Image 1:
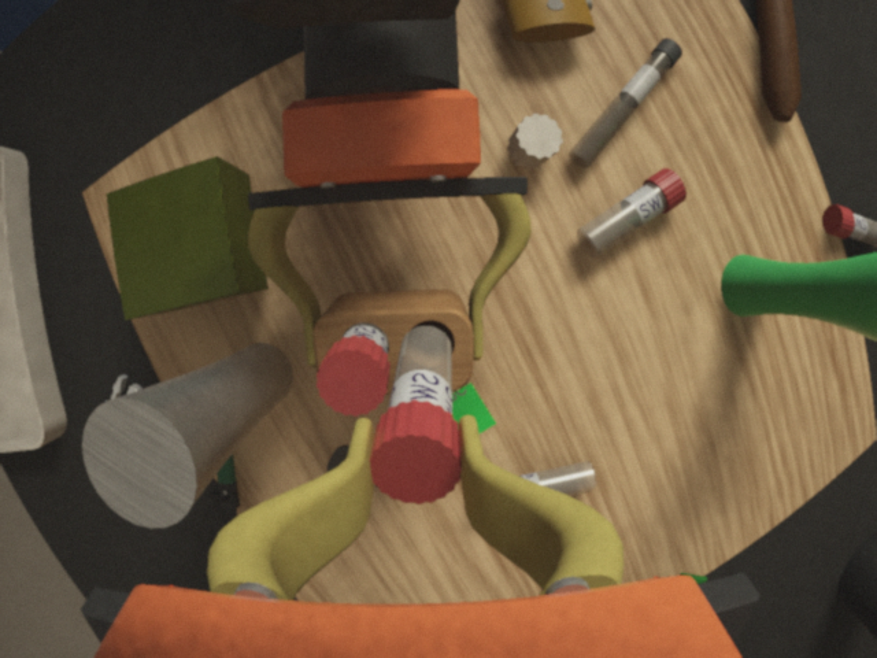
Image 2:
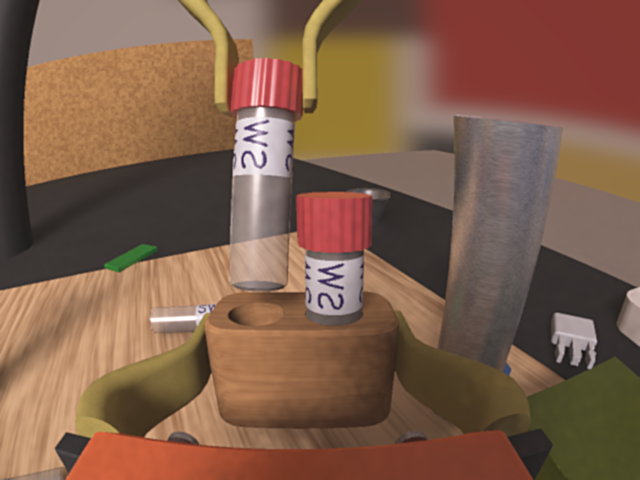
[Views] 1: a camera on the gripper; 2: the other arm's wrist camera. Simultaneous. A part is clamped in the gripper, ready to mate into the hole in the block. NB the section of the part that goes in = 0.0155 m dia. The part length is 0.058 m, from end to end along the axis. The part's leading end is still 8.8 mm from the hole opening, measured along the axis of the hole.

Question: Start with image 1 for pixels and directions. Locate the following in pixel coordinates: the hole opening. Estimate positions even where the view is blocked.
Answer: (430, 343)

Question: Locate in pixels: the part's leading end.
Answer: (426, 347)

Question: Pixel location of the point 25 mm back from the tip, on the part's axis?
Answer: (422, 389)

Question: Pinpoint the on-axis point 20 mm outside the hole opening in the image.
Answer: (431, 364)

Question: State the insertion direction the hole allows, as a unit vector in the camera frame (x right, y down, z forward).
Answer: [-0.03, -0.28, 0.96]

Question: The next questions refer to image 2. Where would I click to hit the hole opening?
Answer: (256, 313)

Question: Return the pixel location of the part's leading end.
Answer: (258, 285)

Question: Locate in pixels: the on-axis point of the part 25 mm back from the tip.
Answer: (261, 191)

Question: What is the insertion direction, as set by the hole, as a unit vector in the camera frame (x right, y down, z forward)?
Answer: [0.01, 0.98, 0.21]

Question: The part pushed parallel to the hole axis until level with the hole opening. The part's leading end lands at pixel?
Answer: (260, 315)

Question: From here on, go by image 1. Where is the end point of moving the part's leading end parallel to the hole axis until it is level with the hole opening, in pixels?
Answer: (426, 339)

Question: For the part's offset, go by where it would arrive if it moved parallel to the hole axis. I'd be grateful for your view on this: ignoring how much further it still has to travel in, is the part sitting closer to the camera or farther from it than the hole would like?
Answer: closer

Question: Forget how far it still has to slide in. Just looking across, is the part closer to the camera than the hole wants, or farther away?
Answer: closer

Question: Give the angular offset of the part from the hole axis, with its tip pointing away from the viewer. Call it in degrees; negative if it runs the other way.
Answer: -8.0

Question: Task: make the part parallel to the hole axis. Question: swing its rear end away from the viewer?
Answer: No

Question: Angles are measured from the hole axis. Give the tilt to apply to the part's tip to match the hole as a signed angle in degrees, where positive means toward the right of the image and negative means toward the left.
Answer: -3.1°

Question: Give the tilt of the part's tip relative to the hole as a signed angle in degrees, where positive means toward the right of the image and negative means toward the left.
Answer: +3.1°

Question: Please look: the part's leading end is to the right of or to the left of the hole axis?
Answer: Left

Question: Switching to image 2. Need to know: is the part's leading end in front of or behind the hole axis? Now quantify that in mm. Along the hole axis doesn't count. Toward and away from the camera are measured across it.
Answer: 1.9 mm in front

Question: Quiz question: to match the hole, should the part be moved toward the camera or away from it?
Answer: Away from it

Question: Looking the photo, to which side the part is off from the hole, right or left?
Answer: Right

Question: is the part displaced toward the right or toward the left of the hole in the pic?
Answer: toward the right

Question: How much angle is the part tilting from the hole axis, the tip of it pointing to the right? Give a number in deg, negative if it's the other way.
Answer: -4.4
